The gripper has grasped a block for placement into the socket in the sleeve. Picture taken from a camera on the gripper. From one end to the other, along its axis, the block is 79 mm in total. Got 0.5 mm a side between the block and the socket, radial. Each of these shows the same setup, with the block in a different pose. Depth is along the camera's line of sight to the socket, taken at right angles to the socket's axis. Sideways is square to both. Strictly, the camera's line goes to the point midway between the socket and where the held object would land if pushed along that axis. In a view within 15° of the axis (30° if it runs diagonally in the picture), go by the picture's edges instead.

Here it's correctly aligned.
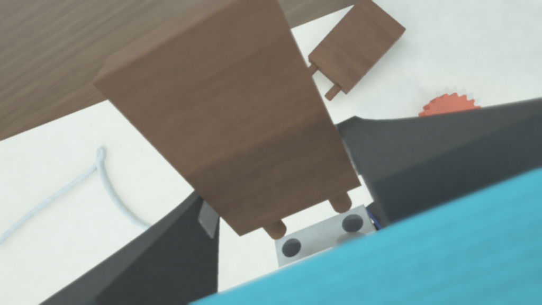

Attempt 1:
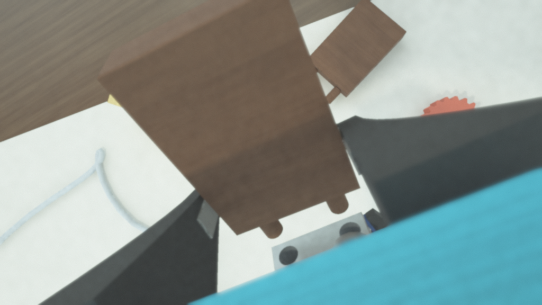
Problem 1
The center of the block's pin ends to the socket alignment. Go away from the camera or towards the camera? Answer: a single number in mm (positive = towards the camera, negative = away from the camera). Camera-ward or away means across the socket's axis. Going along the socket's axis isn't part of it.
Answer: 2.7
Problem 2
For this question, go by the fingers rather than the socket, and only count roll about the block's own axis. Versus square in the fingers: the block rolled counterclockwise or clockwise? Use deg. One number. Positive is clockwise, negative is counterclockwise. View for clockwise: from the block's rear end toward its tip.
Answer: 0.0
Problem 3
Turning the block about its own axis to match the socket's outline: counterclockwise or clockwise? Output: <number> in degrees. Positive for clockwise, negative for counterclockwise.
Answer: 0.3
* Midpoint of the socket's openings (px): (318, 243)
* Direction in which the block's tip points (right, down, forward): [0.40, 0.67, 0.63]

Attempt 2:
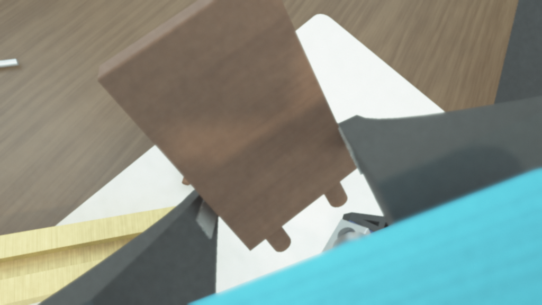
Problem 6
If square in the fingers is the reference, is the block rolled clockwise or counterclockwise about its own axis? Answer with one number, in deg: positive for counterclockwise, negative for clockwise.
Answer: 20.6
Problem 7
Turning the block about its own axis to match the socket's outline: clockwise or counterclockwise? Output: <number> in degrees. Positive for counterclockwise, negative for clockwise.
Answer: 23.2
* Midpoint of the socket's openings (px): (331, 261)
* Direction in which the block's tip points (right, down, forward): [0.45, 0.70, 0.55]

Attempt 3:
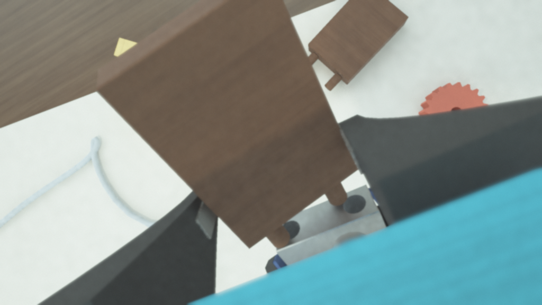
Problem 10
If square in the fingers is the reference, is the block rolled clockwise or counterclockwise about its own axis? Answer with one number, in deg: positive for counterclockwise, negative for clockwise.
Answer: 17.4
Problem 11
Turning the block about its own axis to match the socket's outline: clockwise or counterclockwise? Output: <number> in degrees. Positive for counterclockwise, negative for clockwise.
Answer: -17.4
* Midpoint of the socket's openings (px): (321, 217)
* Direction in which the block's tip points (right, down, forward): [0.44, 0.67, 0.60]
